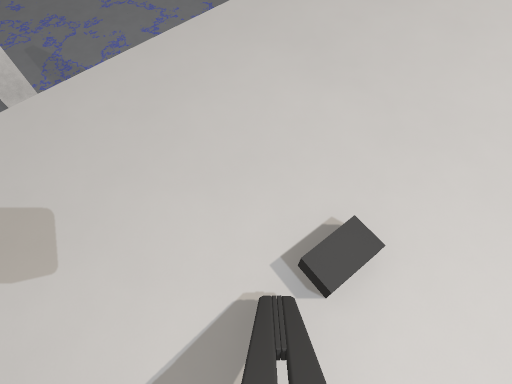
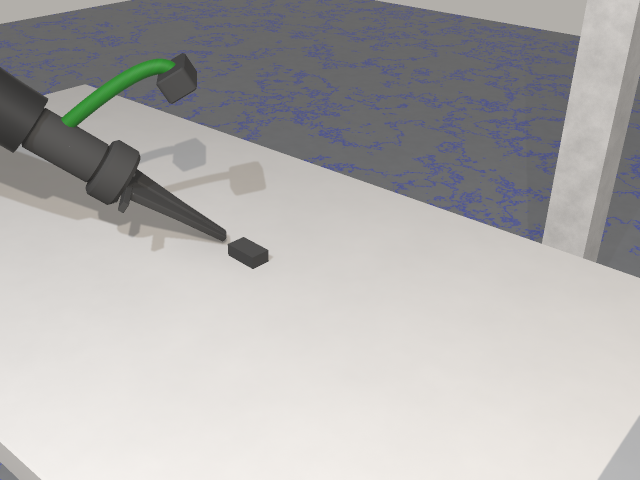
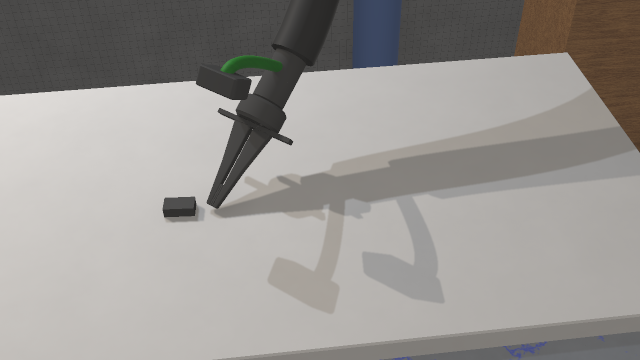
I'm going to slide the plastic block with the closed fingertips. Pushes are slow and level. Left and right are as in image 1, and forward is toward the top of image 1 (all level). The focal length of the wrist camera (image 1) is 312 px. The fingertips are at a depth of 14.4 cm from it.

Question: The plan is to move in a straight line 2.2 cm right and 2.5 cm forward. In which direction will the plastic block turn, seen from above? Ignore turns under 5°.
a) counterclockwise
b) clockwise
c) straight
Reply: b

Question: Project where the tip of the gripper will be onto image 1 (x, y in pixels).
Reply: [318, 248]

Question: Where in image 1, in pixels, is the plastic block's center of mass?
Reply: [340, 255]
